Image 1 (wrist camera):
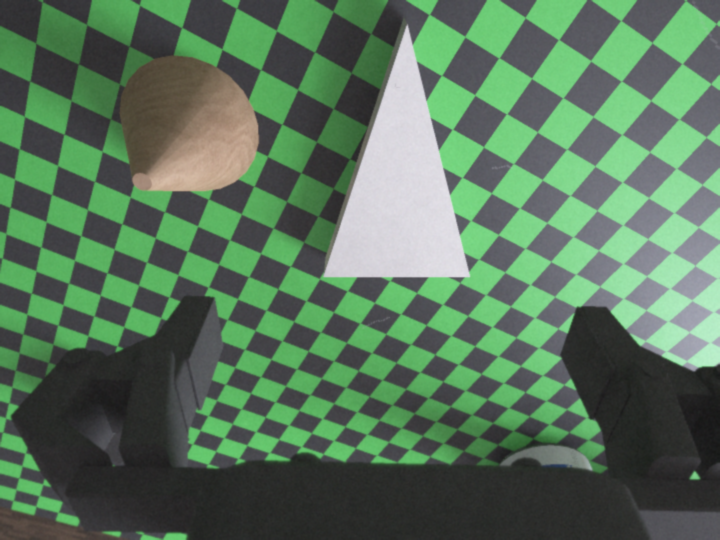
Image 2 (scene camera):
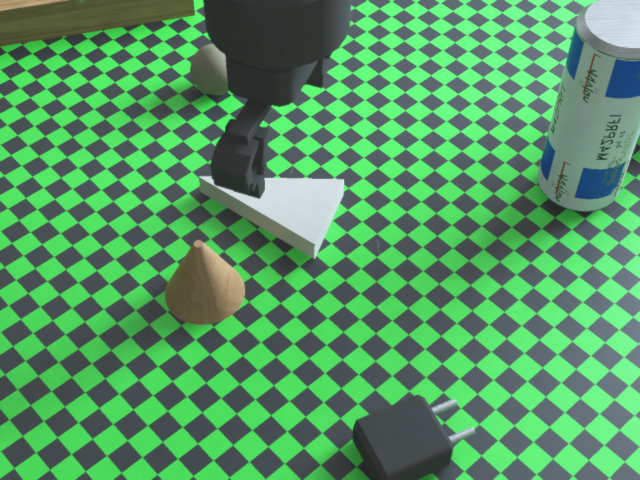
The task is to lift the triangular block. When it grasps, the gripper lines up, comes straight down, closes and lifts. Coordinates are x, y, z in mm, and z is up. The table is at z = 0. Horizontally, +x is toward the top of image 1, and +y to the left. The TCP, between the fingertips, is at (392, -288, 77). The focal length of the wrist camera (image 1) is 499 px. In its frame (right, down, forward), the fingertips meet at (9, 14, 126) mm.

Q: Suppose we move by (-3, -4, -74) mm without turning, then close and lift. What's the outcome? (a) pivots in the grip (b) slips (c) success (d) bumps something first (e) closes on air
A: c

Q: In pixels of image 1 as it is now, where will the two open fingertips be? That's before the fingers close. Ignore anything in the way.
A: (277, 202) and (510, 208)

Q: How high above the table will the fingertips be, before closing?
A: 4 mm
